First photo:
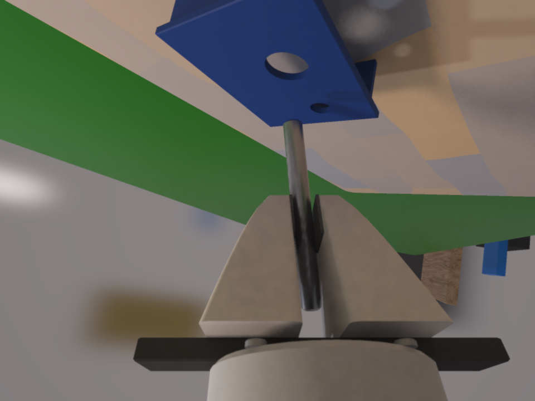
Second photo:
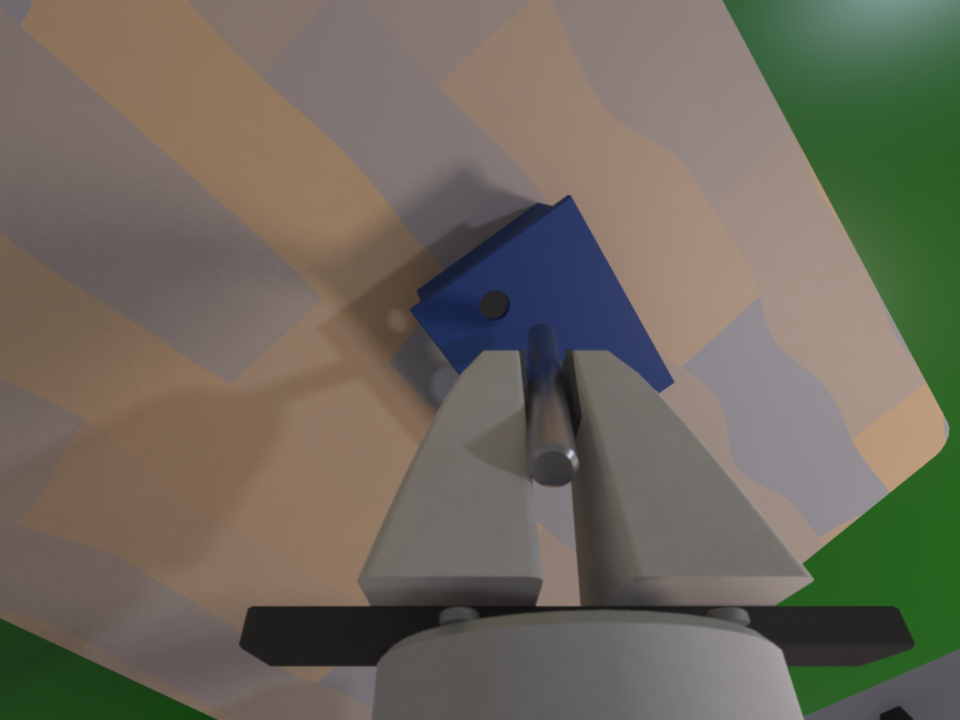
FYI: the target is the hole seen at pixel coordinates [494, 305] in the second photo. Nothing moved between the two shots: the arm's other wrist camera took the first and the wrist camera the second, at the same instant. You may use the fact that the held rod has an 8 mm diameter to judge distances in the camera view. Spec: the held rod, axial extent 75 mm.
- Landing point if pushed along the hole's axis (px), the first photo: (297, 96)

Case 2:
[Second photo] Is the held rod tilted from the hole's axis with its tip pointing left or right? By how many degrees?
16.1° right

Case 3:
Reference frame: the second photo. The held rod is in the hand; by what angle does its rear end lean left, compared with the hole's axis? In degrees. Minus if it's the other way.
16.1

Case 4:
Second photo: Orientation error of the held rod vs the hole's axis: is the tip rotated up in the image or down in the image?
Down

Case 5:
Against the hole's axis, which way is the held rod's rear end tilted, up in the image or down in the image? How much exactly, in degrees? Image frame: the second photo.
1.6° up
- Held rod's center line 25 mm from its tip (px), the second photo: (543, 364)
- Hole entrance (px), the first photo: (320, 108)
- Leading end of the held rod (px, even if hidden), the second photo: (541, 336)
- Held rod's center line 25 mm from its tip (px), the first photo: (298, 181)
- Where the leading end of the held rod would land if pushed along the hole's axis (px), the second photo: (529, 324)
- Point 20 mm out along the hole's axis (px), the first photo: (313, 151)
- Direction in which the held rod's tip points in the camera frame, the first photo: [-0.09, -0.99, 0.12]
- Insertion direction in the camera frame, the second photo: [-0.19, -0.35, 0.92]
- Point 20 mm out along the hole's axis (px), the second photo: (511, 324)

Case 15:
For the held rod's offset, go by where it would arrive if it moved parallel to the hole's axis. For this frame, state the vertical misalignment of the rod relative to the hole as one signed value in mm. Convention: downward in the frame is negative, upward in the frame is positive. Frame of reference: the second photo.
-7 mm

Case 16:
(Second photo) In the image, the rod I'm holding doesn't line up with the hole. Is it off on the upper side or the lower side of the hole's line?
lower
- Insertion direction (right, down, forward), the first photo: [0.19, -0.97, 0.14]
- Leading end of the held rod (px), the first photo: (292, 121)

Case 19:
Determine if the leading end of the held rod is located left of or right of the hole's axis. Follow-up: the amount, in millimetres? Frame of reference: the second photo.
11 mm right

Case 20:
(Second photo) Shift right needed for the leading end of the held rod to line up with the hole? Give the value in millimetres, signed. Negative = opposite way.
-11

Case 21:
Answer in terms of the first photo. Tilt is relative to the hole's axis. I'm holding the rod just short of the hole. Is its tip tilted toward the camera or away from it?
Toward the camera.

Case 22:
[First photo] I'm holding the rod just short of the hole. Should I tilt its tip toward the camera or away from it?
Away from the camera.
